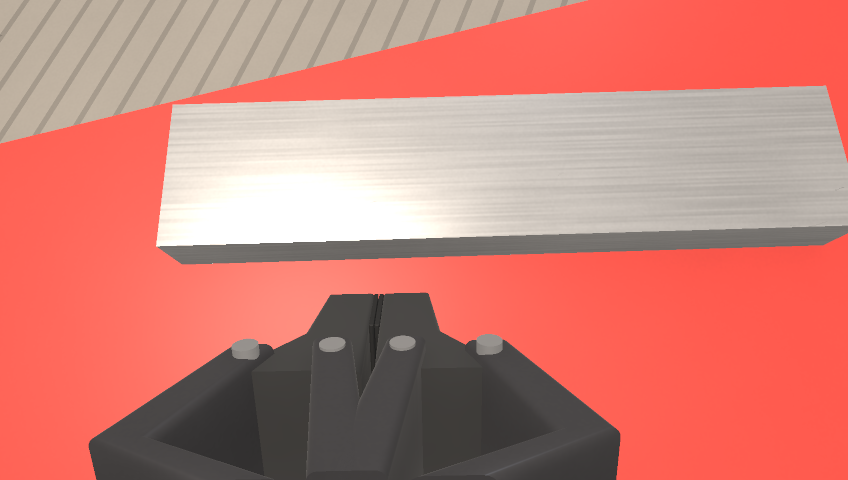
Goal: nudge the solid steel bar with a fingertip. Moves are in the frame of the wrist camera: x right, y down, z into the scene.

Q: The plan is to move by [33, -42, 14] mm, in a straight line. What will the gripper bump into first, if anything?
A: The solid steel bar

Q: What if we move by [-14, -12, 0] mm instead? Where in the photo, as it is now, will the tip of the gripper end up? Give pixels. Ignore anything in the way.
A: [320, 285]
